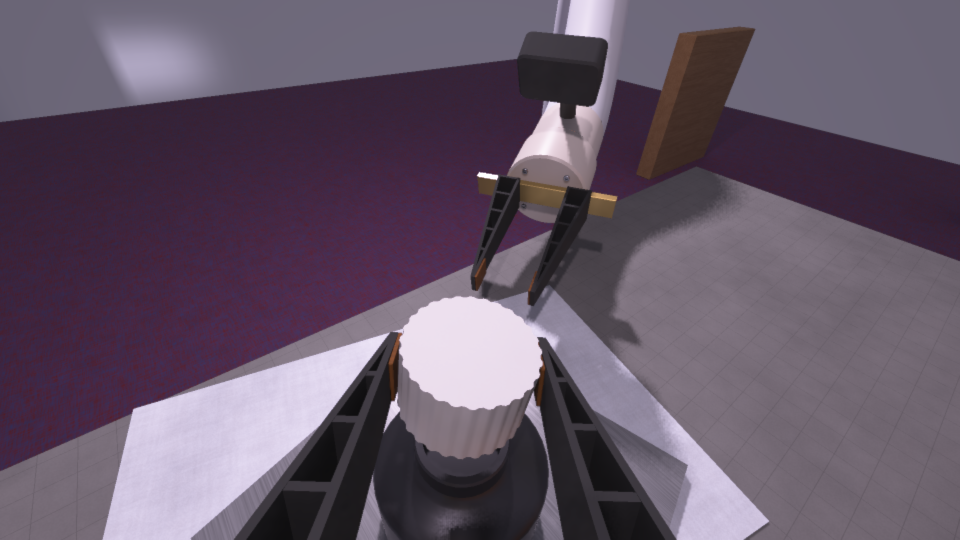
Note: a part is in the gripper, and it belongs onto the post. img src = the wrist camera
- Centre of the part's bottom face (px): (461, 395)
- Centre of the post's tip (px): (462, 435)
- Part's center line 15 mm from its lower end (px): (466, 370)
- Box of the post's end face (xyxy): [415, 395, 508, 484]
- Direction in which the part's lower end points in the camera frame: [-0.14, 0.78, 0.61]
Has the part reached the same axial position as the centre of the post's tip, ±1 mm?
No
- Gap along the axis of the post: 30.2 mm
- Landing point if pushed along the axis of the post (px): (460, 439)
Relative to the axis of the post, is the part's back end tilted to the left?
No
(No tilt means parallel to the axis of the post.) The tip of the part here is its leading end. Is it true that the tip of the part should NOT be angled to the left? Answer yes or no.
yes
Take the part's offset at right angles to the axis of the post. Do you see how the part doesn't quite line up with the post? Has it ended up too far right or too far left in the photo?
It's ended up too far left.
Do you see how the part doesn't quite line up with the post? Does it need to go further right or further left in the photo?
It needs to go further right.
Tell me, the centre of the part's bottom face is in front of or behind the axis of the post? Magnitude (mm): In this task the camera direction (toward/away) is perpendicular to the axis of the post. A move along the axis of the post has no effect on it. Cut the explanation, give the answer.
In front, 1.7 mm
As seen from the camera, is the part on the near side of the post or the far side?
near
